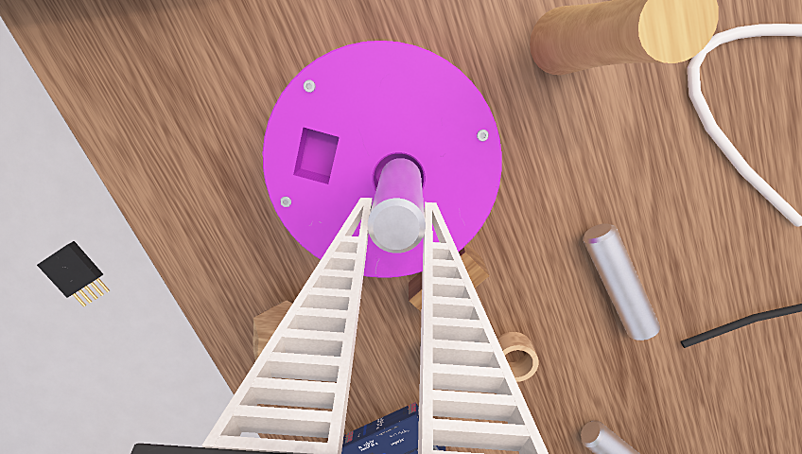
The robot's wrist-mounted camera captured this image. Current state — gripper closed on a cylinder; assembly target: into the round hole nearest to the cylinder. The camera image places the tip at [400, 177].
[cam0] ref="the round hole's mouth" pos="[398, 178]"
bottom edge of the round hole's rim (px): [398, 203]
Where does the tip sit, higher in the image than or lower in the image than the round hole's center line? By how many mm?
higher, 1.6 mm
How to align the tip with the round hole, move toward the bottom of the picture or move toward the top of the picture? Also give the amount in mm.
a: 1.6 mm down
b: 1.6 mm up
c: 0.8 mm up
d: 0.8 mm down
a
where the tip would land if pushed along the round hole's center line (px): [400, 175]
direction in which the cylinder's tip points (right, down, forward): [0.02, -0.32, 0.95]
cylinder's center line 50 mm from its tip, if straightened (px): [398, 206]
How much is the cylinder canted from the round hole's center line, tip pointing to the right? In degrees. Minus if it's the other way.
0
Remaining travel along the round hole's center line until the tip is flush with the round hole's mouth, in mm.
Hard to tell when looking along the axis: roughly 0 to 16 mm. A side view would settle it.
